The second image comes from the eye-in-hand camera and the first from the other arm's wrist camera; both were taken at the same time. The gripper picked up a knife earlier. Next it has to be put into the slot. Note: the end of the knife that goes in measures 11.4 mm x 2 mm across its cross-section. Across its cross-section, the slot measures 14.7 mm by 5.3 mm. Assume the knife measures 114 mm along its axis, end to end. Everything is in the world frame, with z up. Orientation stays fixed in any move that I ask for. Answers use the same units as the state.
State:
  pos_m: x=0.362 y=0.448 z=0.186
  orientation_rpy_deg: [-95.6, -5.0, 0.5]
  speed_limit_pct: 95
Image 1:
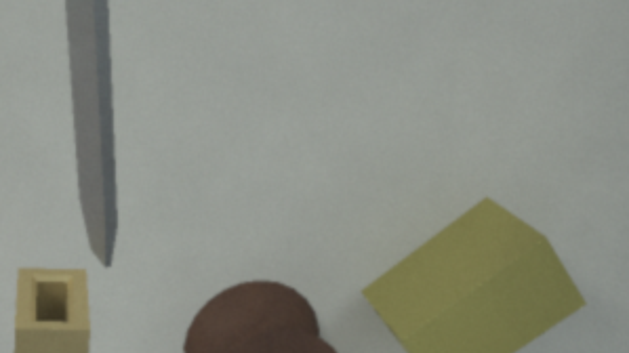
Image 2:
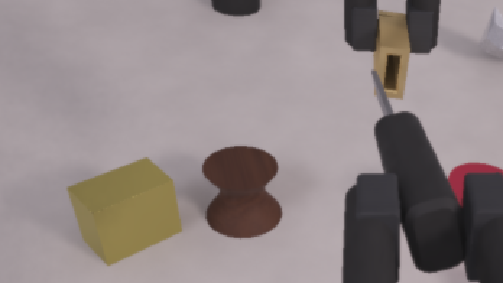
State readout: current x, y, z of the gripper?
x=0.362 y=0.448 z=0.186
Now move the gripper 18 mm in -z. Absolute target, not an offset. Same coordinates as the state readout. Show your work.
Now at x=0.362 y=0.448 z=0.186
Move by x=0.000 y=0.000 z=-0.018
x: 0.362 + 0.000 = 0.362
y: 0.448 + 0.000 = 0.448
z: 0.186 - 0.018 = 0.168
So: x=0.362 y=0.448 z=0.168
